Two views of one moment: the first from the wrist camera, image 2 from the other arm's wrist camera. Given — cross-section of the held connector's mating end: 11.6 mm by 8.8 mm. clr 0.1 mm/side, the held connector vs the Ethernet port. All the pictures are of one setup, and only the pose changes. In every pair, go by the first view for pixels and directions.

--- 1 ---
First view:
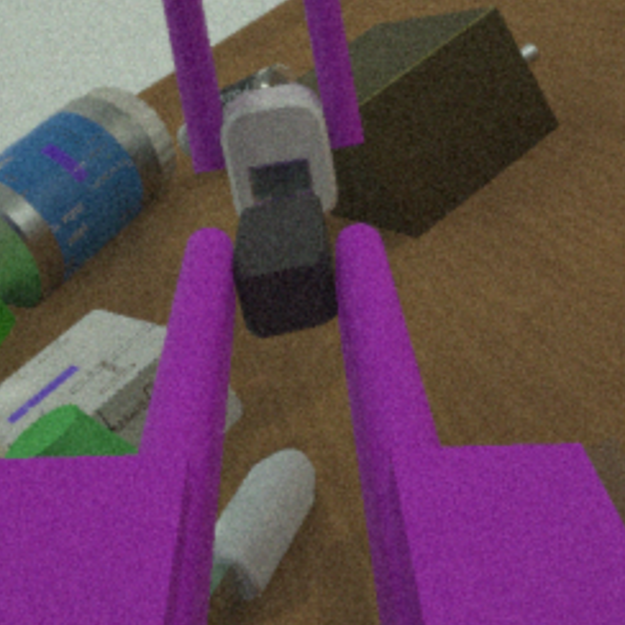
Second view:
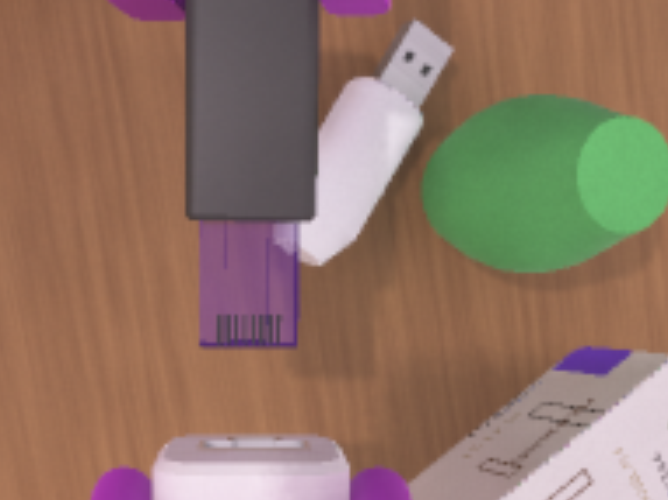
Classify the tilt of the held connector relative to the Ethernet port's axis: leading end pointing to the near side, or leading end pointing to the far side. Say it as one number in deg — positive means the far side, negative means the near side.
3.4
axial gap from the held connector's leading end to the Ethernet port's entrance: 11.7 mm

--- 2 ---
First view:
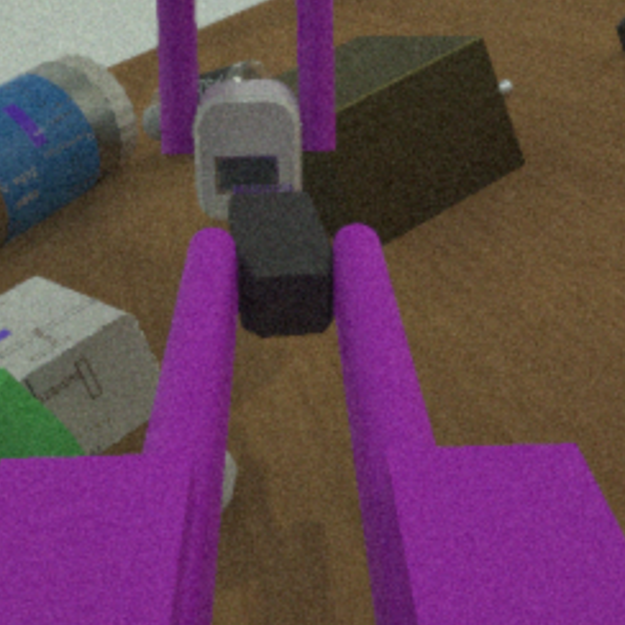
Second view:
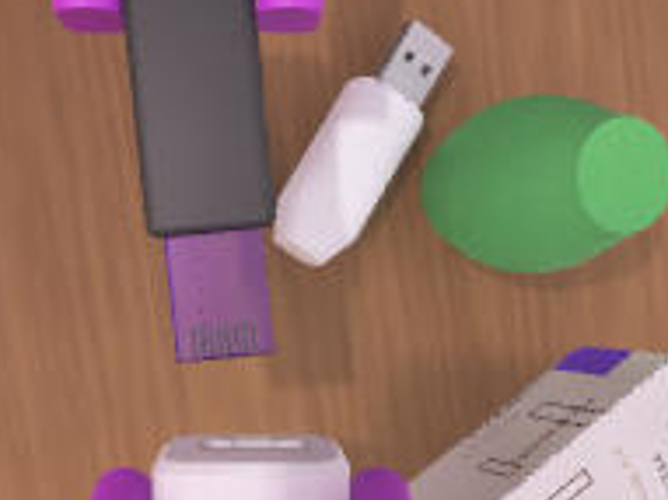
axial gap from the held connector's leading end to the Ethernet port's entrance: 10.4 mm
